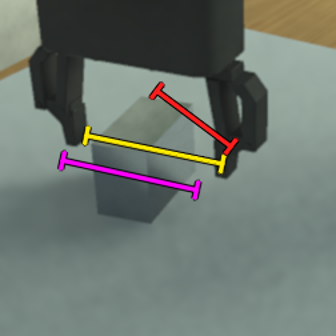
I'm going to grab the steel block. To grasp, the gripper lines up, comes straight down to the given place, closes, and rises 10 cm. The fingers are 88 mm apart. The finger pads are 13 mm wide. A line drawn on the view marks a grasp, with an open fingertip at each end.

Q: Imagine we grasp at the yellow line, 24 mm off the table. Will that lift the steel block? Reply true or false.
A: true
